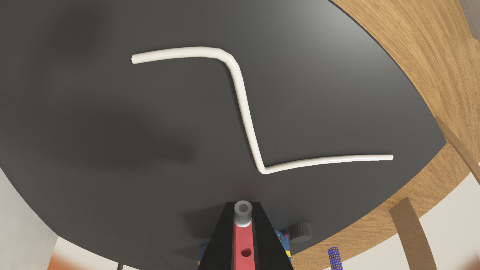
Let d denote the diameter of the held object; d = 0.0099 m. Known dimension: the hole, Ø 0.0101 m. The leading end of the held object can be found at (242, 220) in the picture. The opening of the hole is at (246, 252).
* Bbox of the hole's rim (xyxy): [241, 247, 251, 257]
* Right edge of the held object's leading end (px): (251, 220)
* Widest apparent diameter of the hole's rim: 11 px
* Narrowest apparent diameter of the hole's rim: 10 px
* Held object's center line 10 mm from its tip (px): (243, 212)
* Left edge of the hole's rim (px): (241, 252)
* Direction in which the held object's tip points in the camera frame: [0.00, 0.77, 0.63]
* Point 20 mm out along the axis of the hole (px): (247, 246)
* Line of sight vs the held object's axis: 26°
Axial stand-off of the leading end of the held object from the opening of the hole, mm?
Can't tell exactly at this size: roughly 74 to 94 mm. A closer look would help.
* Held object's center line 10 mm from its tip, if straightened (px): (243, 212)
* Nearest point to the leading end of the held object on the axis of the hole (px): (249, 217)
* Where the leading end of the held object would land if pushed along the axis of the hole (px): (242, 254)
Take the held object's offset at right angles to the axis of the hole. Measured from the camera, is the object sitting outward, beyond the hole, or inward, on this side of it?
Inward
